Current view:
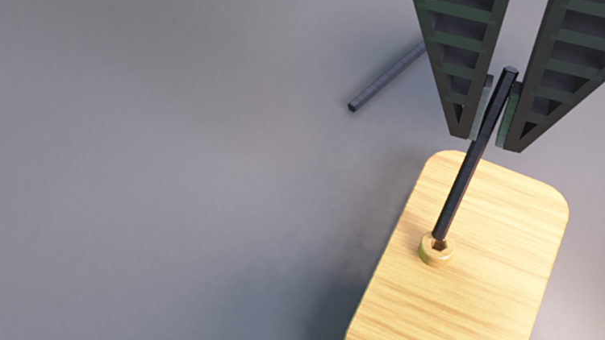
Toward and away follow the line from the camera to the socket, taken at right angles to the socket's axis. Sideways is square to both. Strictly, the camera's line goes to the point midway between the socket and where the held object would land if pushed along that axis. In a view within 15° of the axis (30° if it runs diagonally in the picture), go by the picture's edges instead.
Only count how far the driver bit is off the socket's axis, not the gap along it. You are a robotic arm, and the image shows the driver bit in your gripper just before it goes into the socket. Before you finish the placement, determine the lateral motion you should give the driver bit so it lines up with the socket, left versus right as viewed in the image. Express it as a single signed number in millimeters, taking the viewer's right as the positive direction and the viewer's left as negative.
+0.8 mm
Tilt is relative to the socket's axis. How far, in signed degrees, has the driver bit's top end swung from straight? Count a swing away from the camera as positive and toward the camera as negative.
+20°
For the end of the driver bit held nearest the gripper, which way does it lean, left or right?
right
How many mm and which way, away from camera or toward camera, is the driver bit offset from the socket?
1.5 mm away from the camera.
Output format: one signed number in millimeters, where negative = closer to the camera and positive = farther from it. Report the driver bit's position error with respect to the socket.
1.5
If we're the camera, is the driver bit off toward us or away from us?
away from us
